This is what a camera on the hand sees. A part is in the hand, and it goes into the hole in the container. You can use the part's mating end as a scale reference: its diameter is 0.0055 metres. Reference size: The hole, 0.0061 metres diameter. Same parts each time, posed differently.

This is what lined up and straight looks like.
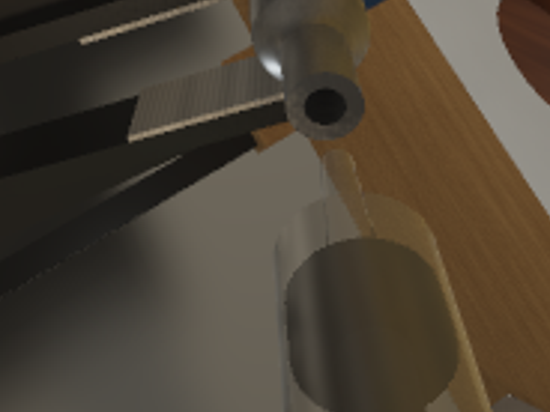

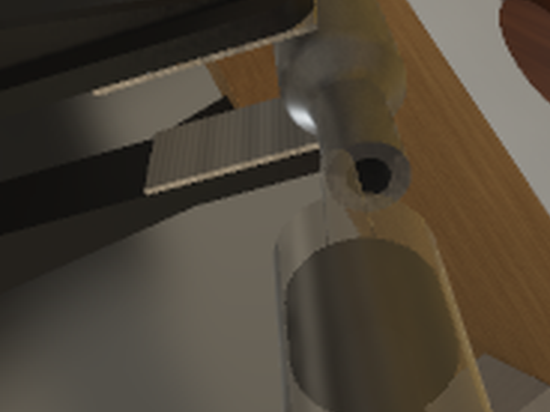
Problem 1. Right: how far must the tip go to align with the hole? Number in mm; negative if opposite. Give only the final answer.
4

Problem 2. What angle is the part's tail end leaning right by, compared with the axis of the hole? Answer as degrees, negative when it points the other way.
-1.1

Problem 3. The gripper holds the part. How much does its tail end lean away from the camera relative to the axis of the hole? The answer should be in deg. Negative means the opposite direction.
-2.2

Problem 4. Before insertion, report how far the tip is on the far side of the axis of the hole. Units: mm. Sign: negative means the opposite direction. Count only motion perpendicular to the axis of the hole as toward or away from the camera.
-5

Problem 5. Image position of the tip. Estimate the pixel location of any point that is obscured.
[336, 163]

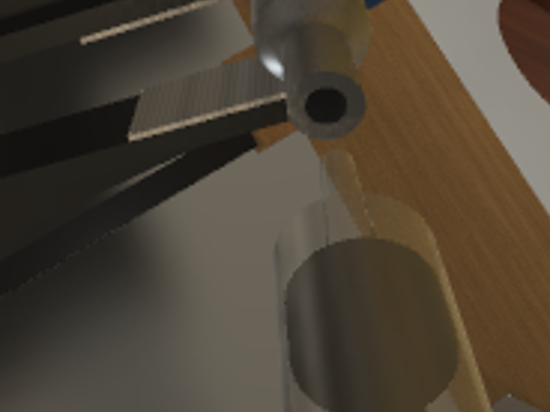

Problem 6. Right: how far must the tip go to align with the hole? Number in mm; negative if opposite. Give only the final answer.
0

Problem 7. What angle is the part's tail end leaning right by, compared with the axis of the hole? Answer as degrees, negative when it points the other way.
0.0

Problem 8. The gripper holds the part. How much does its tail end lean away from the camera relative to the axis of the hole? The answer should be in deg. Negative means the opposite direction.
0.0

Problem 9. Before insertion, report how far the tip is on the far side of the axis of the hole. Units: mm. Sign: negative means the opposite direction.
0

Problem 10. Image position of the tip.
[336, 163]

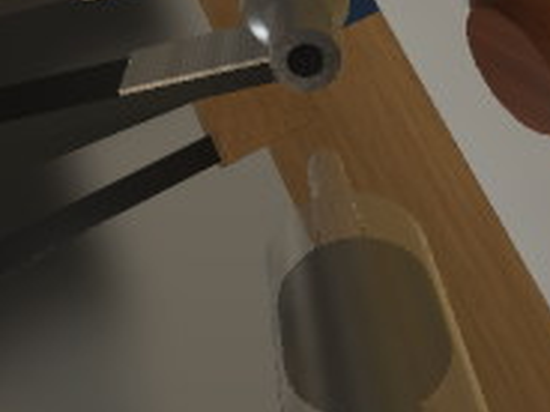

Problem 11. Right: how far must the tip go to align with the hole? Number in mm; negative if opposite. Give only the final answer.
0

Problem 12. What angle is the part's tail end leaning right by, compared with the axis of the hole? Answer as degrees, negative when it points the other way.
1.7

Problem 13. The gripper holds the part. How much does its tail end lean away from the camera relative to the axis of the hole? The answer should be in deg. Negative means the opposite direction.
1.6

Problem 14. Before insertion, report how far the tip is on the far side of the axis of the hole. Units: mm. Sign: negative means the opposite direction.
0

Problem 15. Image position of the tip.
[324, 162]

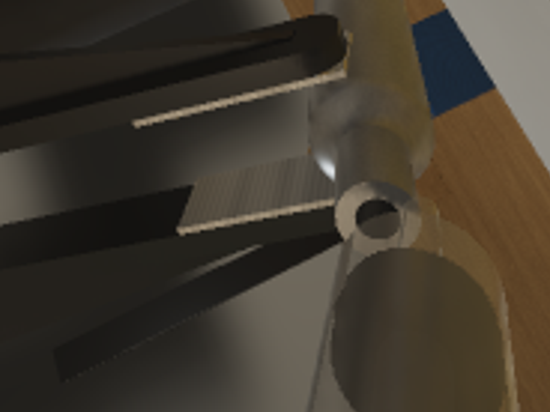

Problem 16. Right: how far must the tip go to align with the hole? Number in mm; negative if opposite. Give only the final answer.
-6

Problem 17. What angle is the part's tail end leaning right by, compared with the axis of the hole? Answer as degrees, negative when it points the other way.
-6.9

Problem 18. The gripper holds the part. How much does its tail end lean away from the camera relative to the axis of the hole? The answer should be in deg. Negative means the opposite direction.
-6.8

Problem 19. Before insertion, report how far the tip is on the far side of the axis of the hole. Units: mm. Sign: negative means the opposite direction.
-3

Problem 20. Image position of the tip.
[421, 212]

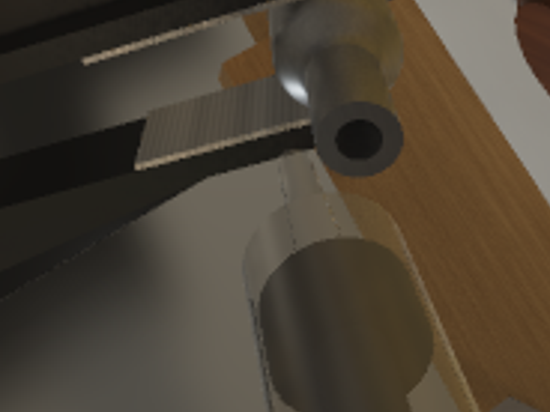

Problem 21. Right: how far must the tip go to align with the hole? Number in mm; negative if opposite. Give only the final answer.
9

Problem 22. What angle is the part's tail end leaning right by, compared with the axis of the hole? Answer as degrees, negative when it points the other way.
7.0

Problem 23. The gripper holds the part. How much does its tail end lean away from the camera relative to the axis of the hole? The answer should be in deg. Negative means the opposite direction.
1.6

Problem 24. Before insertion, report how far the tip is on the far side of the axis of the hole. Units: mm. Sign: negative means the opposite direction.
2

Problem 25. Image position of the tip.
[294, 163]
